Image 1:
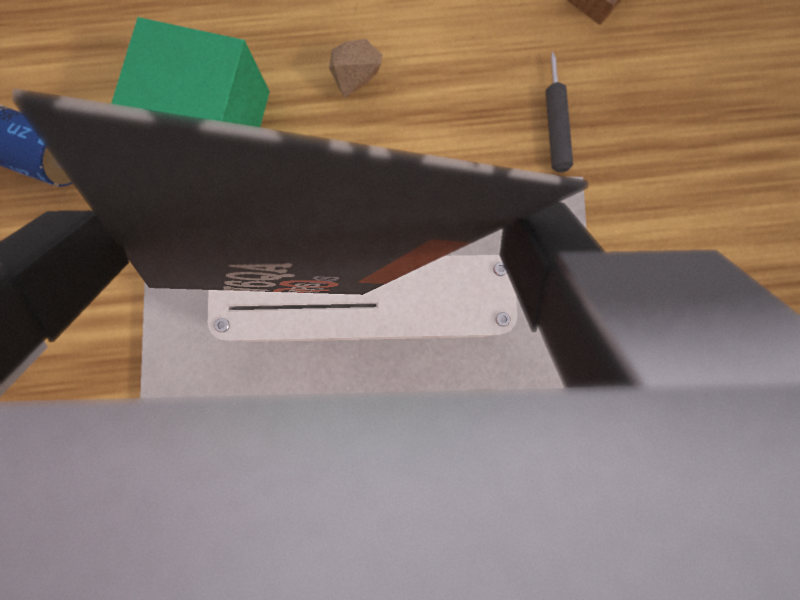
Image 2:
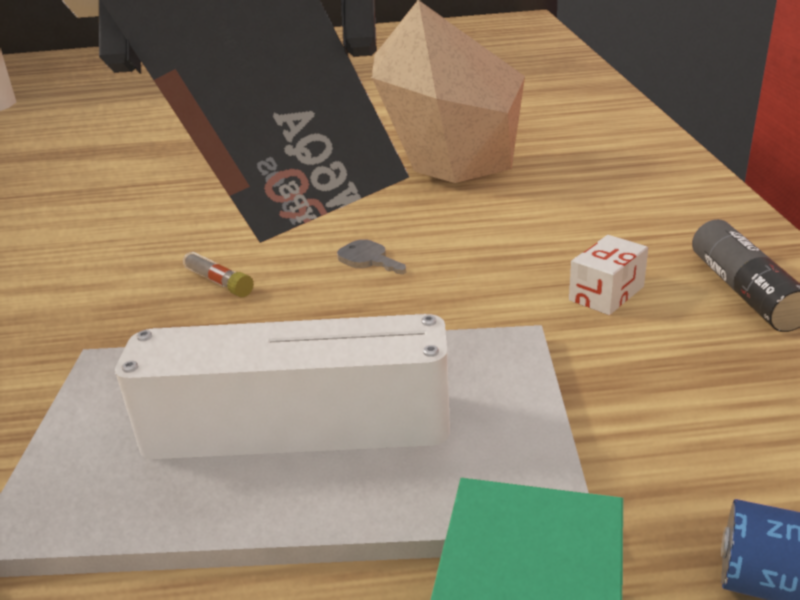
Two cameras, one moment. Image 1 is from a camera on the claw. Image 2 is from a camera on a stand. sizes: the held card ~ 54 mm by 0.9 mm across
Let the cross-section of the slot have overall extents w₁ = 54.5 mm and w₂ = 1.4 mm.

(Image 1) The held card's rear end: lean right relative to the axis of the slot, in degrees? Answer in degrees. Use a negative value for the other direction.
+22
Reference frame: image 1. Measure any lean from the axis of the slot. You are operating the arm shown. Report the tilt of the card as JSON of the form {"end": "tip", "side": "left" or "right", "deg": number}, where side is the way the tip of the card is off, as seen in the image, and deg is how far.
{"end": "tip", "side": "left", "deg": 22}
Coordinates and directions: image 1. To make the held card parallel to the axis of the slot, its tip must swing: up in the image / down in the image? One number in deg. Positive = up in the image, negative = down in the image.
+2
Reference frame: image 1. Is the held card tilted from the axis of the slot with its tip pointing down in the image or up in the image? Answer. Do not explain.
down
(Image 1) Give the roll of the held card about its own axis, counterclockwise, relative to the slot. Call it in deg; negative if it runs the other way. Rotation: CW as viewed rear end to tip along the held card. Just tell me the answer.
0
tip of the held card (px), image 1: (264, 290)
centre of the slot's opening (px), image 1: (302, 306)
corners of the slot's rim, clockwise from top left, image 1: (230, 306), (374, 303), (374, 307), (230, 310)
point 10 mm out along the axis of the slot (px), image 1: (296, 303)
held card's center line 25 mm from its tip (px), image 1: (278, 272)
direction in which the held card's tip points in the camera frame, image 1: [-0.38, 0.14, 0.92]
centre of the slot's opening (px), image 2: (347, 336)
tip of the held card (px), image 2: (333, 210)
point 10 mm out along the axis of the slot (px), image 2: (344, 312)
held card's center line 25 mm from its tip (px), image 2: (294, 144)
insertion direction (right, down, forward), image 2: [0.06, 0.85, 0.53]
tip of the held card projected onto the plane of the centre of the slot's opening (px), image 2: (347, 336)
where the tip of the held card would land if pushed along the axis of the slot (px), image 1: (301, 306)
